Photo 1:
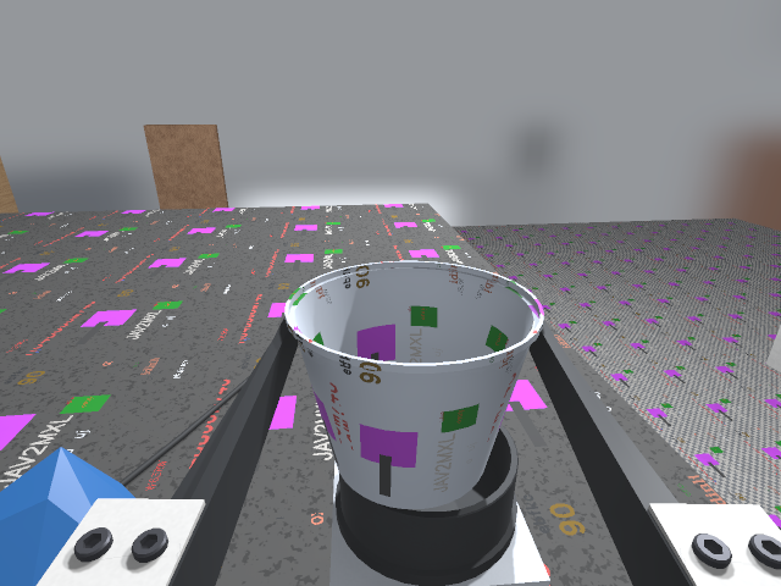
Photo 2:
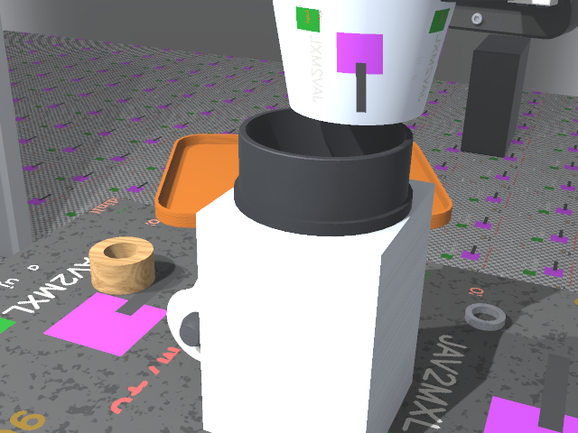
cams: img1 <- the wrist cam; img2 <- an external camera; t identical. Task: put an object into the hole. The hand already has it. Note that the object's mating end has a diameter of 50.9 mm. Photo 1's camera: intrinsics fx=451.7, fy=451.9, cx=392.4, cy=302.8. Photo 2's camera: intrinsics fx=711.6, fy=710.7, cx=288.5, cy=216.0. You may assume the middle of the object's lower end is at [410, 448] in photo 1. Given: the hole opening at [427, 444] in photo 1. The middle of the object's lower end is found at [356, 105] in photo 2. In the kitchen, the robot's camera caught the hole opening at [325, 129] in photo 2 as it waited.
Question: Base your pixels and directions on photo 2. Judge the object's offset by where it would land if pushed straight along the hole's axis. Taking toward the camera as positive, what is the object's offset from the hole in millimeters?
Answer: -7.3 mm
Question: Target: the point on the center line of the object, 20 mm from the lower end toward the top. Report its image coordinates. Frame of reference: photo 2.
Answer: [359, 53]
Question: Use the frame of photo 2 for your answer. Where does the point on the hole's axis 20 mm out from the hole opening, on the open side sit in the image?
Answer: [328, 77]
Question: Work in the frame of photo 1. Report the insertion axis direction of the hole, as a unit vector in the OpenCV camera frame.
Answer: [0.00, 0.92, 0.40]
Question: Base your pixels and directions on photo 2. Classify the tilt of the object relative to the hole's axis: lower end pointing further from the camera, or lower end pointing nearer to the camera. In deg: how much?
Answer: 0°
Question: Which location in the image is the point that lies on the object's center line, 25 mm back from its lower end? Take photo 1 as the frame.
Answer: [411, 386]
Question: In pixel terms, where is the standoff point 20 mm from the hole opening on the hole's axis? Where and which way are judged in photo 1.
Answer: [428, 399]
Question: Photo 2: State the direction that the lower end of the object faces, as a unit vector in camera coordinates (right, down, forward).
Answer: [-0.02, 0.91, 0.42]
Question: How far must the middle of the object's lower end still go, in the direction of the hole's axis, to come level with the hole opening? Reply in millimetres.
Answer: 8.0 mm
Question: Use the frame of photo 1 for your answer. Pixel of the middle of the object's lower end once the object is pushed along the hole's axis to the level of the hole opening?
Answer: [409, 466]
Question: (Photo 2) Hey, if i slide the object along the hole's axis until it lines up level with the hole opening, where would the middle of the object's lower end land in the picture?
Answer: [354, 125]
